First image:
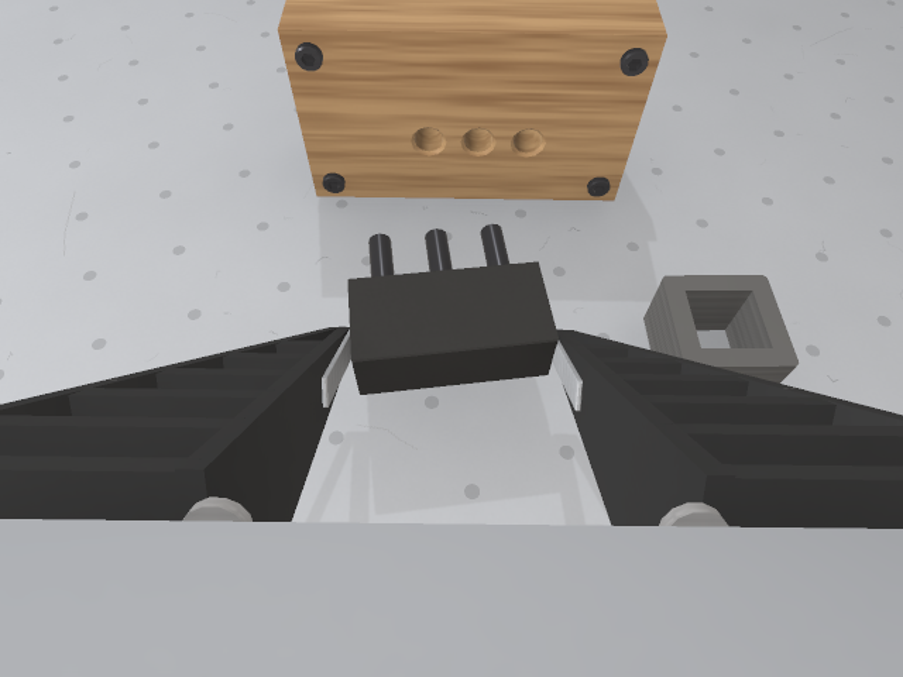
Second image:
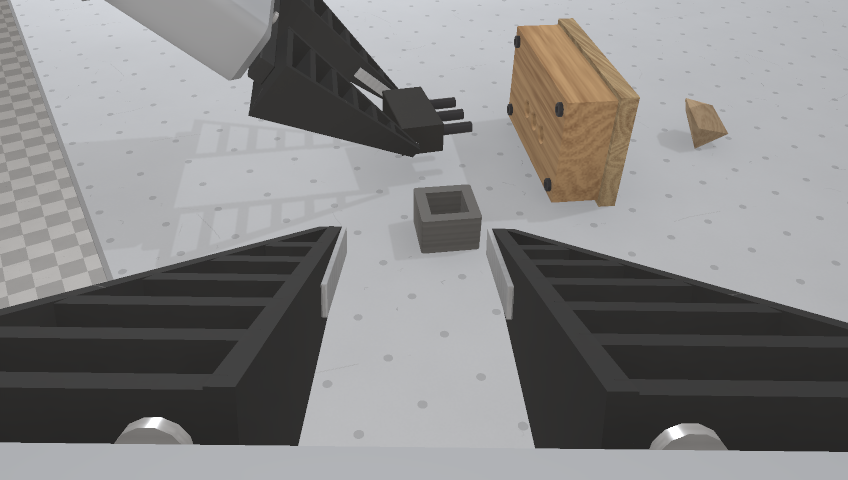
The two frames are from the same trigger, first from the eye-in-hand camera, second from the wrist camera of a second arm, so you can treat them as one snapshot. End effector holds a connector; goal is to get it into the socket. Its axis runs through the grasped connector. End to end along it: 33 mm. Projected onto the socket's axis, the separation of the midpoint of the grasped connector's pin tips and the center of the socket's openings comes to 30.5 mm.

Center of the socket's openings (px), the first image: (478, 142)
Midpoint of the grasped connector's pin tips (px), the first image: (435, 236)
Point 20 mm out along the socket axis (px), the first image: (479, 202)
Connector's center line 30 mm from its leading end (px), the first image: (453, 355)
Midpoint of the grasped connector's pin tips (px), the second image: (462, 114)
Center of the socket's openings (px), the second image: (533, 121)
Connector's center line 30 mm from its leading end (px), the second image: (398, 121)
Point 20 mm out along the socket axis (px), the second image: (489, 123)
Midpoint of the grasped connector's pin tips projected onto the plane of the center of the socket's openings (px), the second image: (528, 110)
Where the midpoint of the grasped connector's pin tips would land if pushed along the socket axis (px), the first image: (438, 141)
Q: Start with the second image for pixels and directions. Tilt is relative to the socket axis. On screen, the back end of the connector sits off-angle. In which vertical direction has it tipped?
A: Down
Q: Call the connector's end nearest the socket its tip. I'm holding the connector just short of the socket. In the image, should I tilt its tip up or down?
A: Down
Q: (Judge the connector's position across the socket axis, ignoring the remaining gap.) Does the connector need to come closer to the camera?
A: Yes.
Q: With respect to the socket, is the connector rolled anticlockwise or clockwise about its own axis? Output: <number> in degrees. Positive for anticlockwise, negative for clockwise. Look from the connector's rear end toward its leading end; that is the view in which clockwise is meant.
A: 0
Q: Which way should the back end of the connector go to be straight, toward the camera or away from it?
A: Away from the camera, by 7°.
